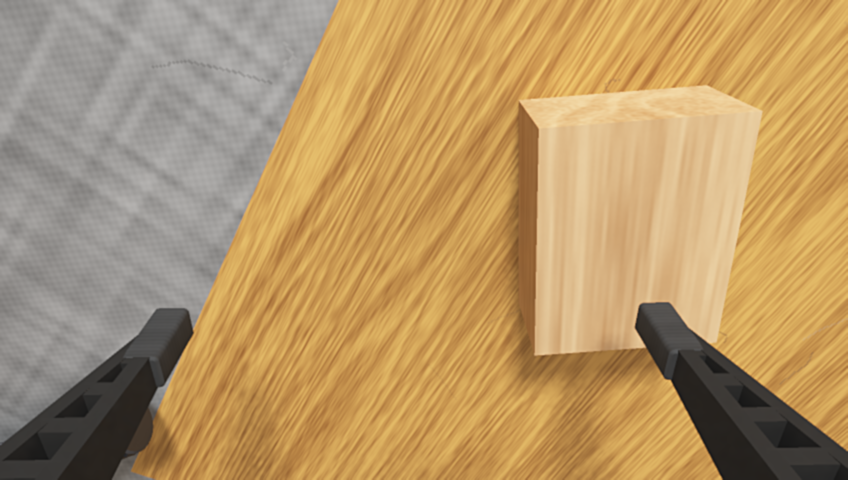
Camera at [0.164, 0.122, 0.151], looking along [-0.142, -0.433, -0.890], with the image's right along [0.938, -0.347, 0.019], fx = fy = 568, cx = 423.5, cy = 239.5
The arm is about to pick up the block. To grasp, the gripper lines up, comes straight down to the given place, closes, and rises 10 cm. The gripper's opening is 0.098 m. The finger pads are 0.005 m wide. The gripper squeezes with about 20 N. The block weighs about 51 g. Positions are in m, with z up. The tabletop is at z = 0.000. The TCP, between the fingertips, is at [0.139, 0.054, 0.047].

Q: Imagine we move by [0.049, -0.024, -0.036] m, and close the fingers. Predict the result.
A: It's held firmly, and lifts cleanly.

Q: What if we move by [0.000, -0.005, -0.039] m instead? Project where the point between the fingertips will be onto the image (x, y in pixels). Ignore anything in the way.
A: [420, 251]

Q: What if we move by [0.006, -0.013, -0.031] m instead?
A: [450, 282]

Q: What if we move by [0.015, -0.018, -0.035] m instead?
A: [484, 280]

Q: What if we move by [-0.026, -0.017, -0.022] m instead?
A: [347, 350]
